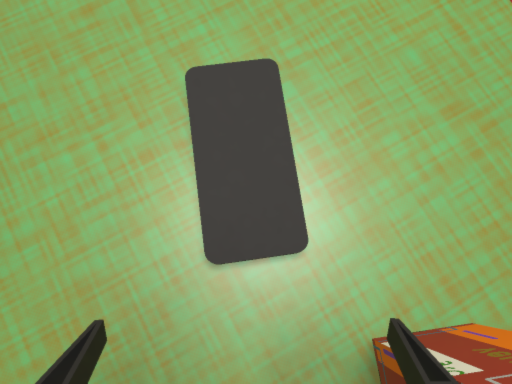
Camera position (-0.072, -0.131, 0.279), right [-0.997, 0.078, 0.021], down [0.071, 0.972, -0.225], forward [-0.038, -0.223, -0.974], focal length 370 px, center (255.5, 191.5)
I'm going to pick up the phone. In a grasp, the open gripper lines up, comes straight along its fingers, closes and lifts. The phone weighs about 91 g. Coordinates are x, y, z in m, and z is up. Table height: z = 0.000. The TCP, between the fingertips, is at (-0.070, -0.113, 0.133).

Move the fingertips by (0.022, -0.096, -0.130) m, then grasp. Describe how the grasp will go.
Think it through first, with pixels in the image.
Open fingertips: (141, 176) and (278, 176)
Their height above the table: 0.003 m
Way in: a finger hits the phone at (281, 187).
Answer: A finger hits the phone on the way in.

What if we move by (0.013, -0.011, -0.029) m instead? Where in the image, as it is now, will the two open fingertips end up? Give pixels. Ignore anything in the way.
(101, 297) and (333, 297)

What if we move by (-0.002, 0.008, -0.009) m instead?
(120, 347) and (388, 345)

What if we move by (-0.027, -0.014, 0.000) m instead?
(176, 284) and (450, 283)

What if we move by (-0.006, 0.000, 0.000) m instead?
(122, 328) and (404, 327)
